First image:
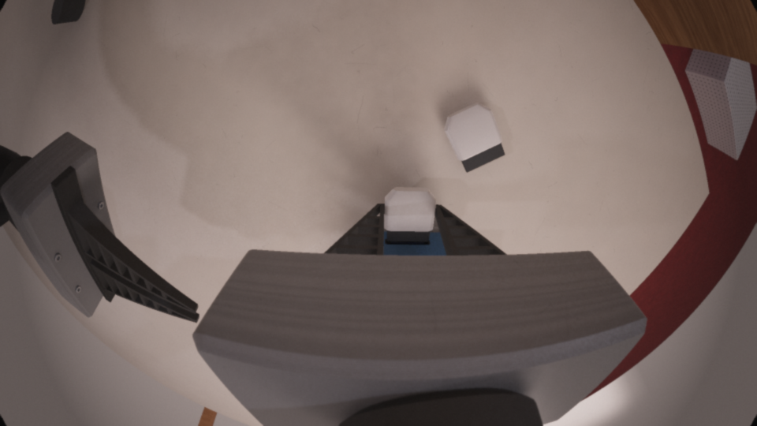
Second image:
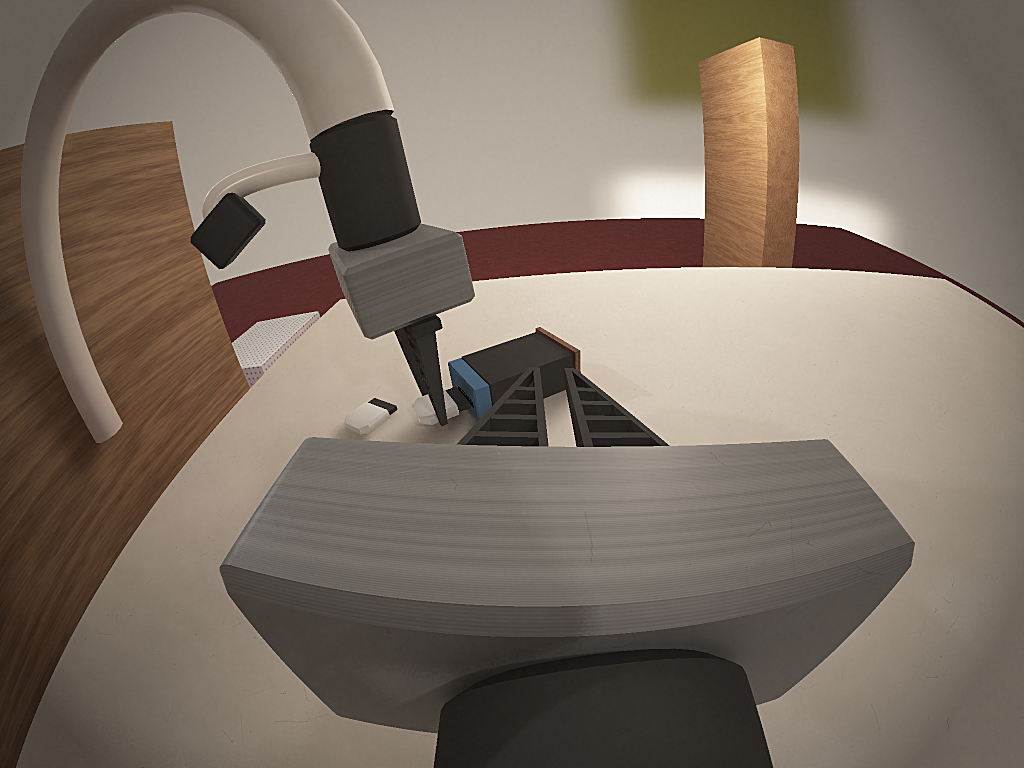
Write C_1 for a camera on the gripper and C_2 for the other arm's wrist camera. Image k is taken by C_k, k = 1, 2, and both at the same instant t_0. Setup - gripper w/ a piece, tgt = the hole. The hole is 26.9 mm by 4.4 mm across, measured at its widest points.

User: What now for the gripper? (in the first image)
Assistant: It's lined up and straight, so slide it straight in.
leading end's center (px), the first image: (407, 239)
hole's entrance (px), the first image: (407, 241)
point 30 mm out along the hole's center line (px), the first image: (410, 199)
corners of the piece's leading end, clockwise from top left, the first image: (386, 237), (428, 238), (428, 241), (386, 241)
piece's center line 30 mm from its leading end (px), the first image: (410, 197)
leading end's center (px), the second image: (463, 396)
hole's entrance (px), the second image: (465, 395)
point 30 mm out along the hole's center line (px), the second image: (425, 410)
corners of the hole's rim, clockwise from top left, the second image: (457, 385), (472, 402), (473, 407), (458, 390)
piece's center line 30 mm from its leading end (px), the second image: (423, 411)
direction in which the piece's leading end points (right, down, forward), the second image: [0.88, -0.33, 0.34]
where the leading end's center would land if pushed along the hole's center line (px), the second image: (465, 395)
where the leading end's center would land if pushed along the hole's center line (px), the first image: (407, 241)

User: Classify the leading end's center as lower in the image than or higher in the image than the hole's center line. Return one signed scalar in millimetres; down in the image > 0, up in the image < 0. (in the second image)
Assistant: 0.0
